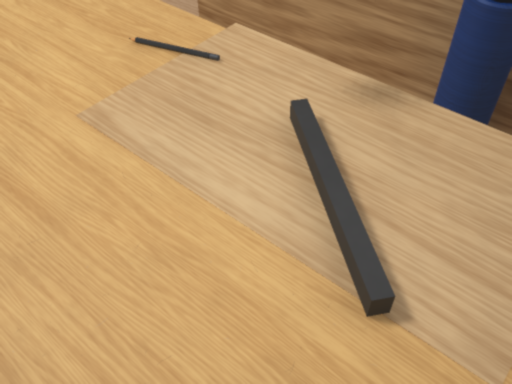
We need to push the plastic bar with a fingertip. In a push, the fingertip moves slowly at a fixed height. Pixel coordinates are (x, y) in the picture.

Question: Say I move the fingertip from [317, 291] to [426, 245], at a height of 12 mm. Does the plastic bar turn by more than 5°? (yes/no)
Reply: yes
